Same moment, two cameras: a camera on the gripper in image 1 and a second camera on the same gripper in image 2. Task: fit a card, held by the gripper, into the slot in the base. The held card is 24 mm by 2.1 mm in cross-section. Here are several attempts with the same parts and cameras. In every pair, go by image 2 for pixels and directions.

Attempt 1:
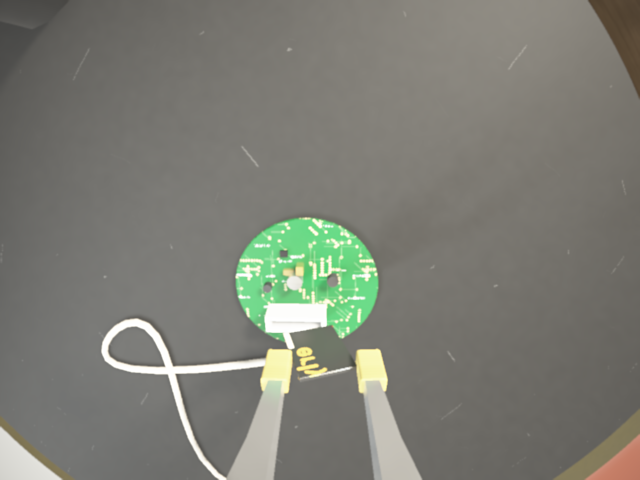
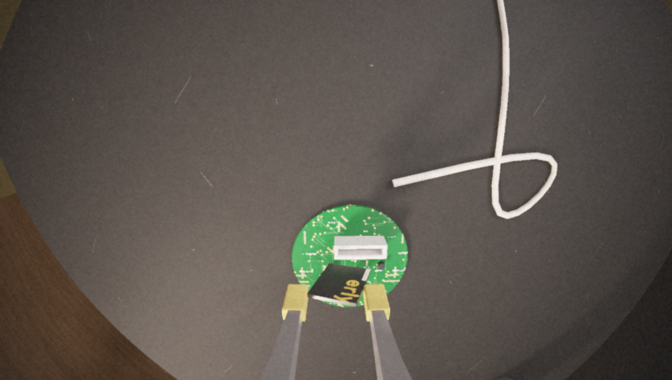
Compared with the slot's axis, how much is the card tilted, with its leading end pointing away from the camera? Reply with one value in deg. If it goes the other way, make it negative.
+3
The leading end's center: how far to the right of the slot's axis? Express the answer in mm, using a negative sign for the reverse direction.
-7
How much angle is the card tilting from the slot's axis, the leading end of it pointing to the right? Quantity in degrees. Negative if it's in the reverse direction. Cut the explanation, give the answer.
+17
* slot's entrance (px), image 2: (360,252)
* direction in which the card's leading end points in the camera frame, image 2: [0.30, -0.23, 0.92]
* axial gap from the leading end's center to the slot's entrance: 10 mm

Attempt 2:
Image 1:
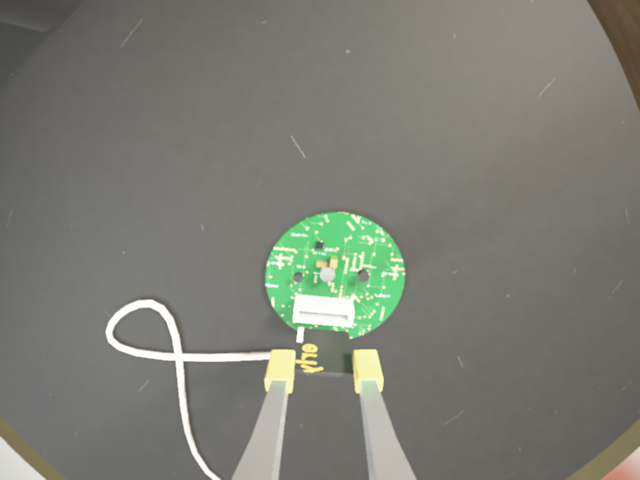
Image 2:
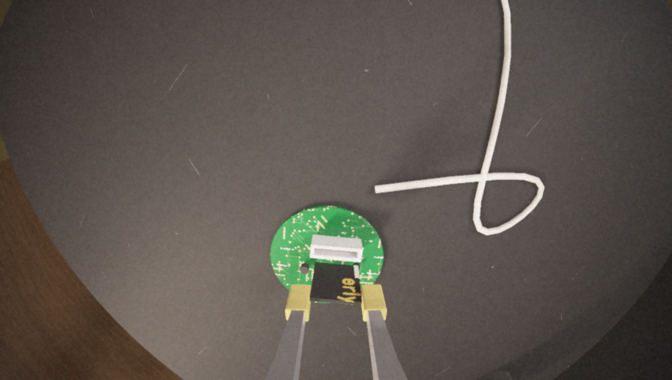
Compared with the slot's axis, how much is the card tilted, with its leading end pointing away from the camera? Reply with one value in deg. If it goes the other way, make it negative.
0
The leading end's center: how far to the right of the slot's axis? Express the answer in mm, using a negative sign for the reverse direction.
0
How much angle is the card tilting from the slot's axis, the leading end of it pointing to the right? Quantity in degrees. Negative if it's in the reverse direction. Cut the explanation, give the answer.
0
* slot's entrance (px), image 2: (336,253)
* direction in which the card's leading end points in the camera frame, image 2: [0.01, -0.29, 0.96]
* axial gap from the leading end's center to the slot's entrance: 13 mm
